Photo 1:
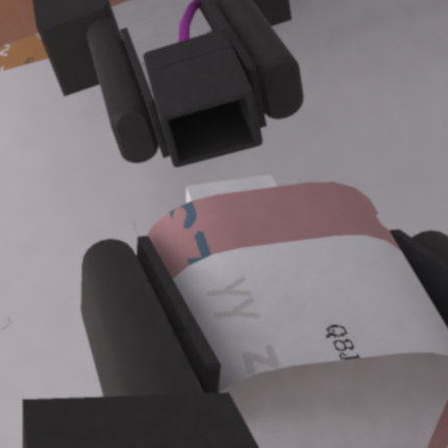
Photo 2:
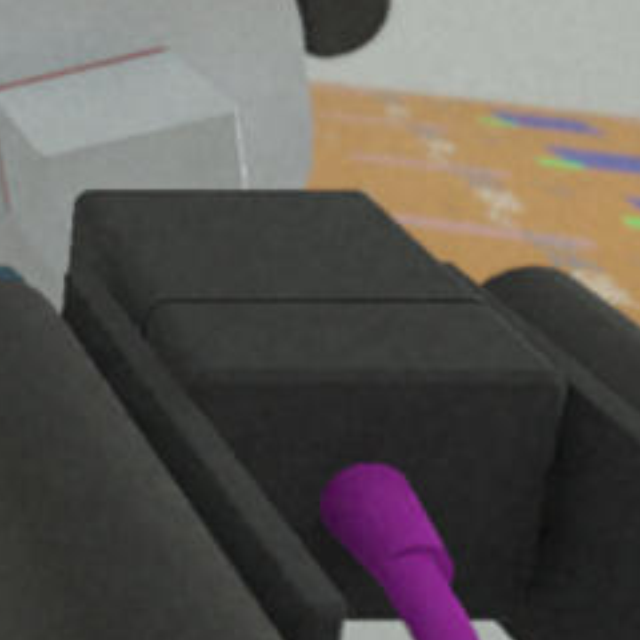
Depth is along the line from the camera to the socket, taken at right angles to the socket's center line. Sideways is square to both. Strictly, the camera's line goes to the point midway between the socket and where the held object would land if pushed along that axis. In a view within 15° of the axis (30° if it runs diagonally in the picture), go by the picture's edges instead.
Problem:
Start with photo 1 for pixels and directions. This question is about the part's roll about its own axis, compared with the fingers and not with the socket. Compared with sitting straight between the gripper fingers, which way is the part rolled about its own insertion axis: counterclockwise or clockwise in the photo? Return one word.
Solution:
counterclockwise
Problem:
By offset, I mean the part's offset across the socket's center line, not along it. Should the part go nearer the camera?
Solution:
Yes
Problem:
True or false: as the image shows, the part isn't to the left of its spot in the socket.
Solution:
False
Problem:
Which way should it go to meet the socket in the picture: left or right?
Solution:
Right
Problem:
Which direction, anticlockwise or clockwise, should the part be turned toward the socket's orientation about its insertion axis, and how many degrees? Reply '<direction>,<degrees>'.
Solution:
anticlockwise,13
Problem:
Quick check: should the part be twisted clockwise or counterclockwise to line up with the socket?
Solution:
counterclockwise
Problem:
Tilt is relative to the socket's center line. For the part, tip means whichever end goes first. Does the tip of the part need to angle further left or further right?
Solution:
Further right
